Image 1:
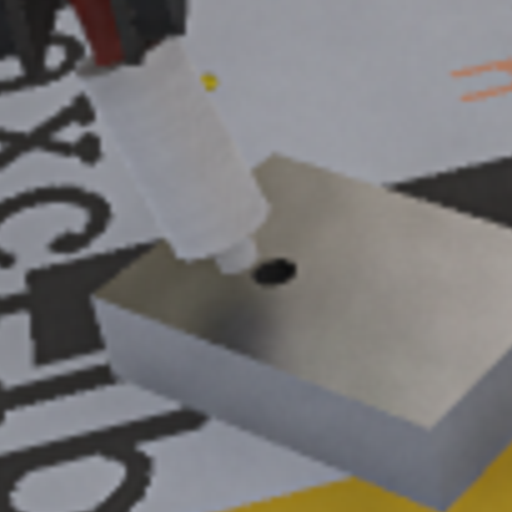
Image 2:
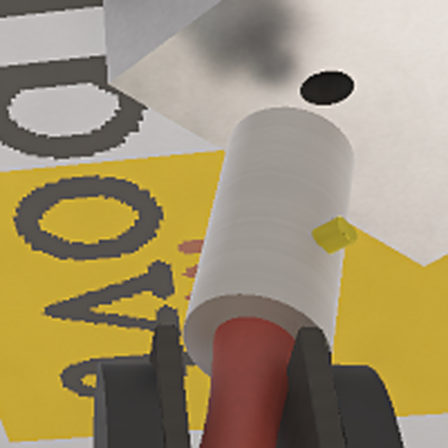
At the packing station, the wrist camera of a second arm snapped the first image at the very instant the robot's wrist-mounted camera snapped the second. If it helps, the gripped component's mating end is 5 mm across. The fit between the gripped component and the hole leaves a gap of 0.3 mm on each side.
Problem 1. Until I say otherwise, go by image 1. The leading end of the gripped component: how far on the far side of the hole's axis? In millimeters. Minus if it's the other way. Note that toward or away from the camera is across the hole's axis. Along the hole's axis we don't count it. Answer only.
-1.4
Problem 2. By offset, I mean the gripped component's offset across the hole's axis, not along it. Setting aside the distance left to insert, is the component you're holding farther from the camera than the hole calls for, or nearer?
Nearer
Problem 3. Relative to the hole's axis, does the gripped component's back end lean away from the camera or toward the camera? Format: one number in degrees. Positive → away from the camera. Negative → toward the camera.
13
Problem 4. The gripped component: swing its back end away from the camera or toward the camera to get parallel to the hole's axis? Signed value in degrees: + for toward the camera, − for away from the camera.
13
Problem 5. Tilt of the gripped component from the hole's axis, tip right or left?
Right
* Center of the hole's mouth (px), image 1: (274, 272)
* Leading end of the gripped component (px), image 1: (240, 263)
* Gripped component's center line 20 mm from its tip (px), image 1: (165, 125)
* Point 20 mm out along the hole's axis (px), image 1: (245, 138)
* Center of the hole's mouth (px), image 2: (327, 88)
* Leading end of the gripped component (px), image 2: (295, 125)
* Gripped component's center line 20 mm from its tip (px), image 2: (271, 260)
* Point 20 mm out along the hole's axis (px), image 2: (363, 249)
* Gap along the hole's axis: 3.5 mm
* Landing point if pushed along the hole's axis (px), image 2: (290, 100)
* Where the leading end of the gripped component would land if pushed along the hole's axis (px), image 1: (246, 285)
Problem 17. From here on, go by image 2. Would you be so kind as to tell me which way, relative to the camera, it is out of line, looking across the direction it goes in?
Away from the camera
